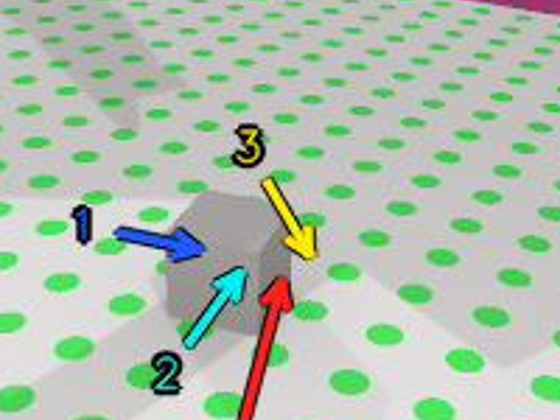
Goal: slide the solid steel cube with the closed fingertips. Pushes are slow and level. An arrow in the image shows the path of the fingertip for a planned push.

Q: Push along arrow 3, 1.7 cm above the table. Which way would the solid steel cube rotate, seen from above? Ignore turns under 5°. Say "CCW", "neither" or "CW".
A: CW
